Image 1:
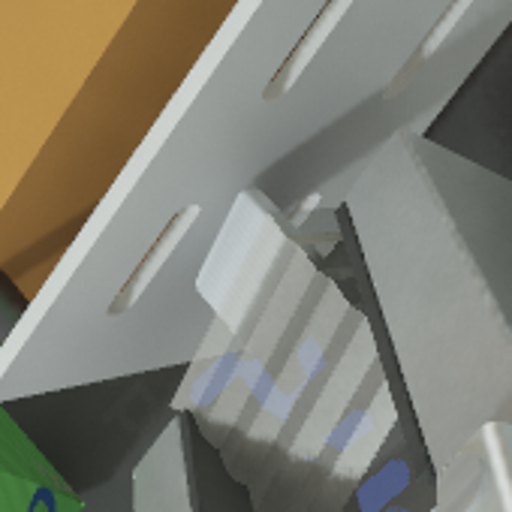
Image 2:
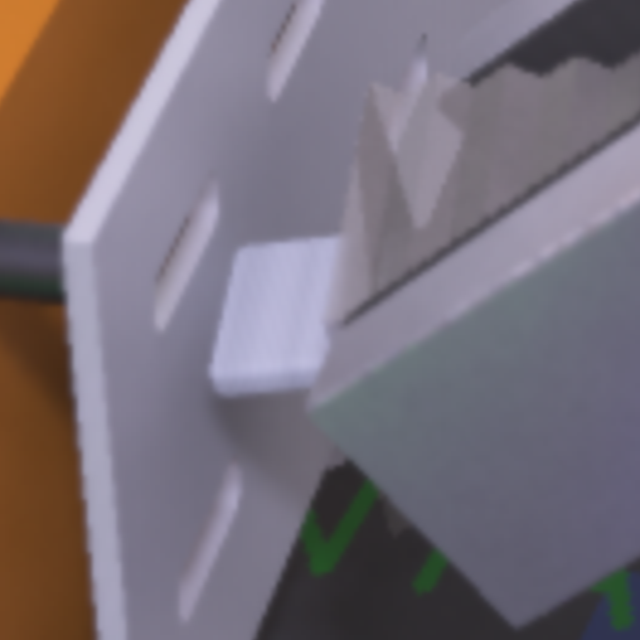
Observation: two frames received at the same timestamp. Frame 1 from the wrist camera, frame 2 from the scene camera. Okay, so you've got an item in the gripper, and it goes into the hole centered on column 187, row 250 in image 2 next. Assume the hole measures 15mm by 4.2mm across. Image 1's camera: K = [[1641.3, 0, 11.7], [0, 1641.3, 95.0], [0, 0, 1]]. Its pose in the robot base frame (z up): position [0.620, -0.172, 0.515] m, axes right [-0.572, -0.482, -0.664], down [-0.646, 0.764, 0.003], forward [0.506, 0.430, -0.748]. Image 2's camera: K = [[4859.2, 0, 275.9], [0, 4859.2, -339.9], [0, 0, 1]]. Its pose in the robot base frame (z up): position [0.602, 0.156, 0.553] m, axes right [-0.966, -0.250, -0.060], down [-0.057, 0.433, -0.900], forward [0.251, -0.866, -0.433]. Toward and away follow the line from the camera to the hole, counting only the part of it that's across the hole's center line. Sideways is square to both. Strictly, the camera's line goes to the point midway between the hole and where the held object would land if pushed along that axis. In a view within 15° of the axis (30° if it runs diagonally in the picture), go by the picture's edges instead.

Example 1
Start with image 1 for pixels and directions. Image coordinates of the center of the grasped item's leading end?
[225, 237]
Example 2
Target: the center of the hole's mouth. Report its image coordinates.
[152, 261]
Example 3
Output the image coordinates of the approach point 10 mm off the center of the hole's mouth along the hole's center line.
[216, 334]
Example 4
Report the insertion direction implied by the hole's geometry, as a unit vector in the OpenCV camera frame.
[-0.57, -0.65, 0.51]
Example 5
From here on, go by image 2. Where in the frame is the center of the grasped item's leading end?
[228, 321]
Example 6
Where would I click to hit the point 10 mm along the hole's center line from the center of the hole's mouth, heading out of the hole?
[338, 264]
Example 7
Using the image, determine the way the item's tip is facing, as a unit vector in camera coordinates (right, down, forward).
[-0.96, 0.14, 0.25]
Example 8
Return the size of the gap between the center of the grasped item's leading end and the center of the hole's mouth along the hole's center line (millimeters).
1.3 mm
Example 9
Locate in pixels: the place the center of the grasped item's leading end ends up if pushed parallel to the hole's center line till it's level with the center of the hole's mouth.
[210, 319]
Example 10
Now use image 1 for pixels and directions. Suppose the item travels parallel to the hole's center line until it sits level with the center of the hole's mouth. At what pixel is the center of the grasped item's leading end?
[217, 228]
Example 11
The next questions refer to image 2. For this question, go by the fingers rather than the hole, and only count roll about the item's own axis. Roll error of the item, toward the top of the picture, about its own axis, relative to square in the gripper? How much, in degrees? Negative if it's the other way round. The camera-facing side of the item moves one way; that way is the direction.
-9
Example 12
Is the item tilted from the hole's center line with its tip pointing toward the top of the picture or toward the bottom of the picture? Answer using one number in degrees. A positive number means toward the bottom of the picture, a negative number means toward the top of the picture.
11
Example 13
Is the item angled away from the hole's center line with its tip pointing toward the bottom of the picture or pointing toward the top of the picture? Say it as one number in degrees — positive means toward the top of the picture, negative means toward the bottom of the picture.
-11
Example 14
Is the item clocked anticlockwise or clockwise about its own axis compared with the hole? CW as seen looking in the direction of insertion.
Anticlockwise
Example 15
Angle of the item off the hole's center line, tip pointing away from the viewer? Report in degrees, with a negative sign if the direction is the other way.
2
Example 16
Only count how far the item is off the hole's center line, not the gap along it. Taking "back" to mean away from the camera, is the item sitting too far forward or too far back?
too far back
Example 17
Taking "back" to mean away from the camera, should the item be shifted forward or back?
forward
